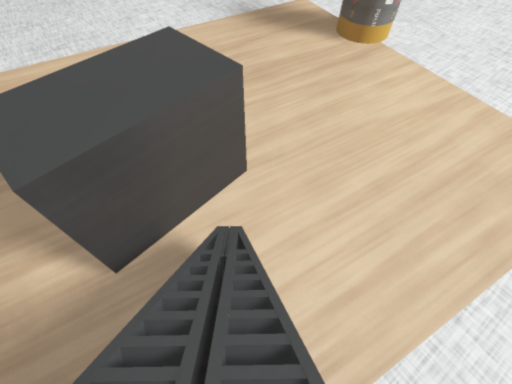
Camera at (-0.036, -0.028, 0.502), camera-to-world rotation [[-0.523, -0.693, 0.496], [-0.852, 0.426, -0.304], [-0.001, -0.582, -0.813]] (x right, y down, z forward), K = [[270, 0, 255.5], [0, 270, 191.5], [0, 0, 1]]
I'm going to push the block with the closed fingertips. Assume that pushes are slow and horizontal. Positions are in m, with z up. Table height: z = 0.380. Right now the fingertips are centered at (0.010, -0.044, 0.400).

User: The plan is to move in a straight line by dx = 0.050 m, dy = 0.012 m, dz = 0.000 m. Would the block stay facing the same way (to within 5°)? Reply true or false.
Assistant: true

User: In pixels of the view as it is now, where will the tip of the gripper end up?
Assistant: (159, 170)
